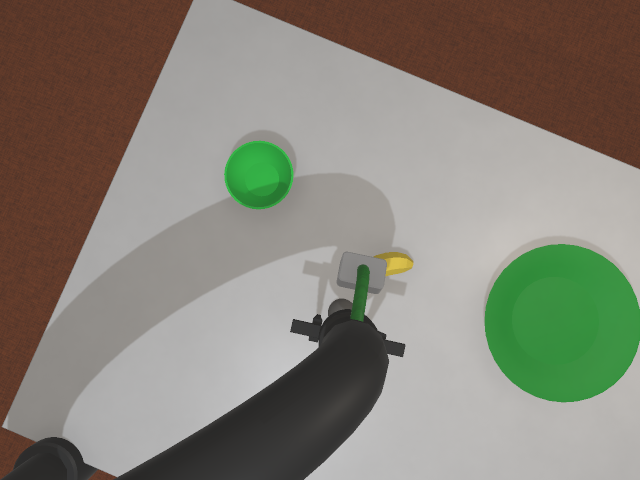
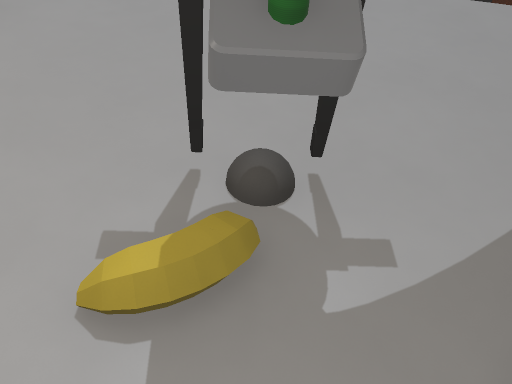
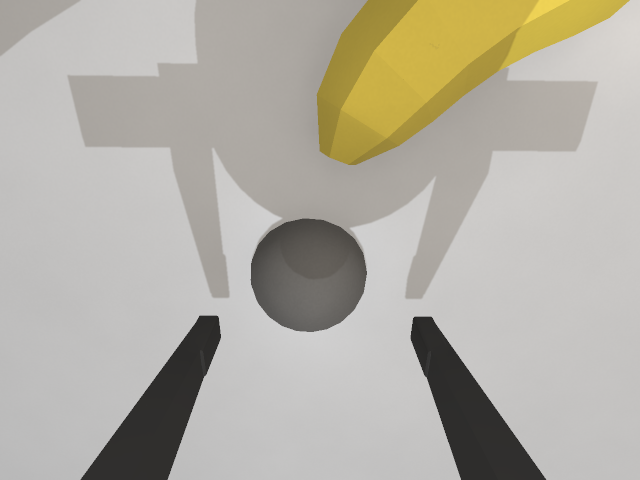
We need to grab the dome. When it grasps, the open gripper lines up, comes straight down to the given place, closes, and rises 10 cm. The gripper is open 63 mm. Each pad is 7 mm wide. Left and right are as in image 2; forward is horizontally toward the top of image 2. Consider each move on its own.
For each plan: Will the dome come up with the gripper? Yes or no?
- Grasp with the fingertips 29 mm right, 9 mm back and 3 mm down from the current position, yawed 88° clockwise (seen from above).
No
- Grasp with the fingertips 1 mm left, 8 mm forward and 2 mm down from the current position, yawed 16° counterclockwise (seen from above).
No
